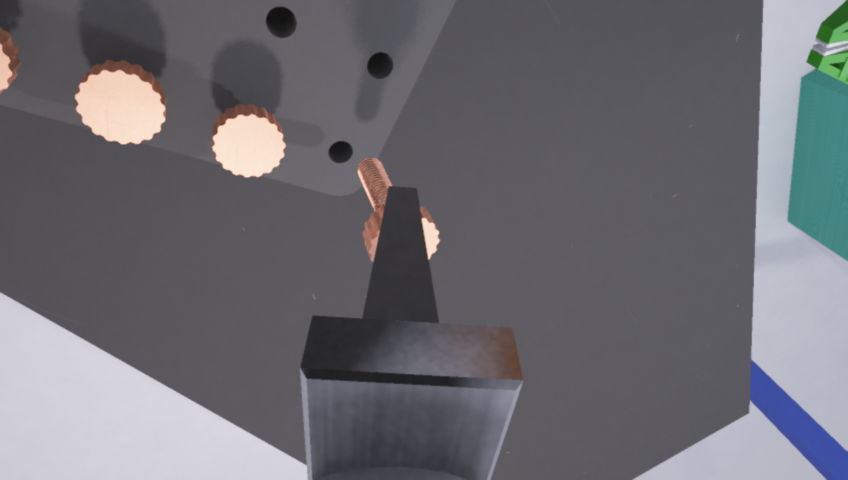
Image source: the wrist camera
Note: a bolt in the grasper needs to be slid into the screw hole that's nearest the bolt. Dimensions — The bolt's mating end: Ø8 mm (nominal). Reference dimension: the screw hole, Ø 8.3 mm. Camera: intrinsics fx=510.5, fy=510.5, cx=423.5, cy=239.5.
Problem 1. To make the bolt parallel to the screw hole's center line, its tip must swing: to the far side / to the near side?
Far side

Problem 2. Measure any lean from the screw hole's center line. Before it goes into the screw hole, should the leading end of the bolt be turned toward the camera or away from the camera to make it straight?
away

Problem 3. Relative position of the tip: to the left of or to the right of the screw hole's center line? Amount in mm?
6.4 mm right

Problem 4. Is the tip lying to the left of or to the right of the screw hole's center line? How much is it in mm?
6.4 mm right
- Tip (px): [369, 167]
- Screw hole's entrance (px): [340, 152]
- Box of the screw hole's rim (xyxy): [328, 140, 352, 163]
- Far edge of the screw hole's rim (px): [345, 162]
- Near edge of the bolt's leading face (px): [365, 158]
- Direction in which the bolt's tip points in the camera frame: [-0.32, -0.63, 0.71]
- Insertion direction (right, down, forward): [-0.32, -0.59, 0.74]
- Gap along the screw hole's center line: 14.5 mm
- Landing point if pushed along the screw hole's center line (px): [359, 146]
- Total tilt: 3°
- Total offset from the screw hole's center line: 6.4 mm
